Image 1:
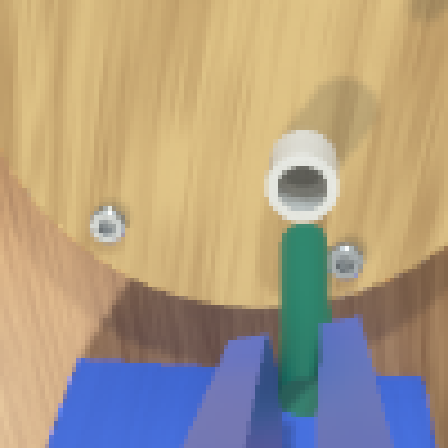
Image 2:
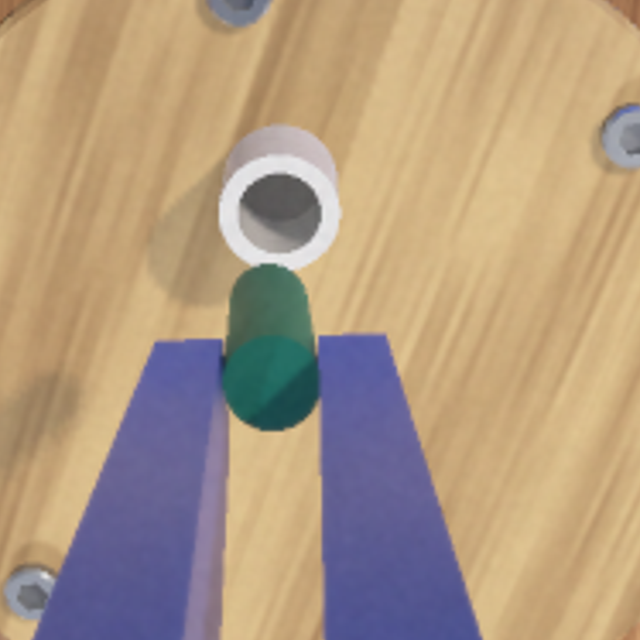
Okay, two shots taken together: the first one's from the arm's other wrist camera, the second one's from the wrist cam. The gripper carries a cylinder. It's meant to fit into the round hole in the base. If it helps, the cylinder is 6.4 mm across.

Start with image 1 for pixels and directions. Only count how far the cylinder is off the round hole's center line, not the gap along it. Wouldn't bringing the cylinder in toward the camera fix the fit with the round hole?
No

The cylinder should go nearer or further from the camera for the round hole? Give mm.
Further, 1.1 mm.

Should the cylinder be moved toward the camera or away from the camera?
away from the camera

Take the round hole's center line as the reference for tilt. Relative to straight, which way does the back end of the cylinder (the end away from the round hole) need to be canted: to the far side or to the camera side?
Camera side

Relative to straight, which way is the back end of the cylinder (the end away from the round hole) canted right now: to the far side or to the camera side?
Far side
